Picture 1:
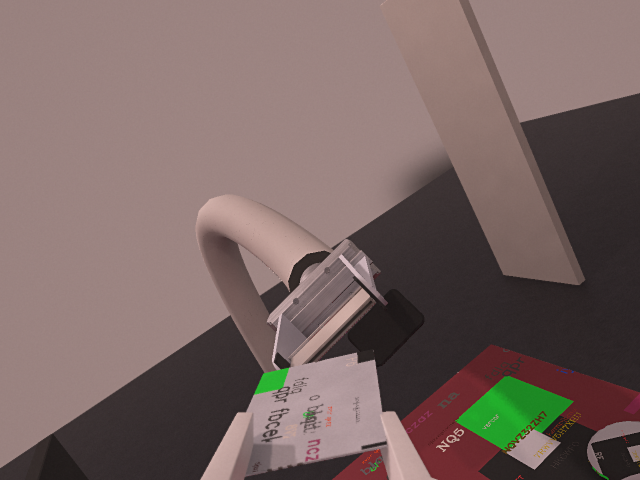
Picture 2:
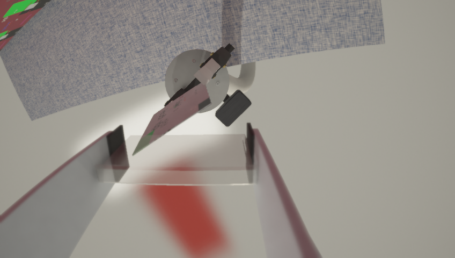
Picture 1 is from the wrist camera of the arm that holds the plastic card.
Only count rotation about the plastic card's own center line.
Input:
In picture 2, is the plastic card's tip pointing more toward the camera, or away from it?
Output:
toward
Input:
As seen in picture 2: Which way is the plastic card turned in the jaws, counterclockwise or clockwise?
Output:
clockwise
